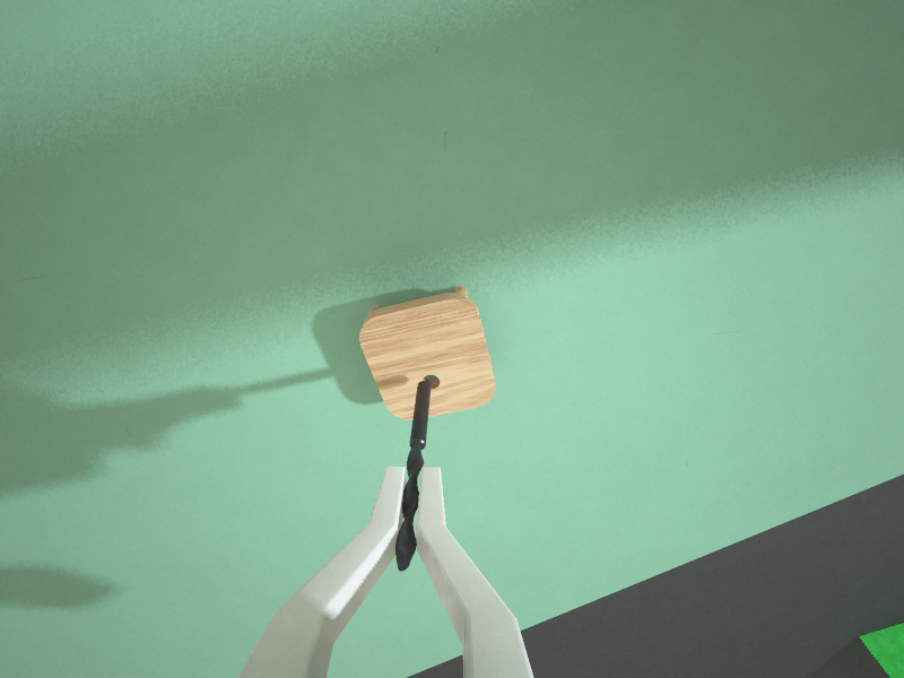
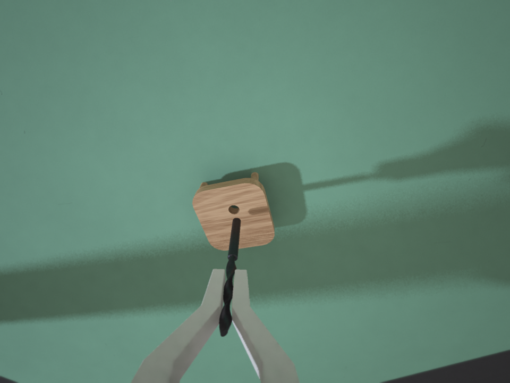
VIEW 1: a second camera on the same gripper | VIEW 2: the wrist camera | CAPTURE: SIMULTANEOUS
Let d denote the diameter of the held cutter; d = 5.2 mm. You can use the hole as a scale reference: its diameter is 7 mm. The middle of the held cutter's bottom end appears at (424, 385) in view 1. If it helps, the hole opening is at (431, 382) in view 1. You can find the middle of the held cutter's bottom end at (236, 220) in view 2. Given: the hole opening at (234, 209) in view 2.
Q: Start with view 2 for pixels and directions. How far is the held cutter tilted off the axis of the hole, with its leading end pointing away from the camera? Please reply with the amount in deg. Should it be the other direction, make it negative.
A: 1
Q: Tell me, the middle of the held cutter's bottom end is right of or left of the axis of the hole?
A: right
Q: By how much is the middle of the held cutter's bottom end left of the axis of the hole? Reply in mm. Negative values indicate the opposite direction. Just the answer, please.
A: -2.8
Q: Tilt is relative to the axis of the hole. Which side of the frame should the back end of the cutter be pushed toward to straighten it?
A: Left
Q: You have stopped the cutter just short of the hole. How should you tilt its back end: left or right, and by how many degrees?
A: Left, 2°
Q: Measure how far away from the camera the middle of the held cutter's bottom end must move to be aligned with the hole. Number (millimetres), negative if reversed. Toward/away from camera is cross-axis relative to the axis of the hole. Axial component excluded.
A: -2.8
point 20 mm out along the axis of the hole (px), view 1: (429, 415)
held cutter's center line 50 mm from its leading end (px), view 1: (411, 498)
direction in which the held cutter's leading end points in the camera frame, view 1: [0.01, -0.52, 0.85]
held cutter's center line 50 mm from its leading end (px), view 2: (228, 291)
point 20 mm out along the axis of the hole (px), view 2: (230, 231)
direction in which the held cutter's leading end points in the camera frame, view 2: [0.01, -0.52, 0.85]
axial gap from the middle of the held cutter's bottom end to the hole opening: 6.5 mm
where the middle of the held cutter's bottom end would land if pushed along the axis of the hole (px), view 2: (237, 214)
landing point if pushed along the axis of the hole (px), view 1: (424, 375)
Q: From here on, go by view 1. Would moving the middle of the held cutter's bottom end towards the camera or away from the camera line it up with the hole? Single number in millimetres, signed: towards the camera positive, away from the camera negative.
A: -3.1
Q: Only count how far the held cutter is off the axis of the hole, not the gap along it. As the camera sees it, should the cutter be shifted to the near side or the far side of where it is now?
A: the far side
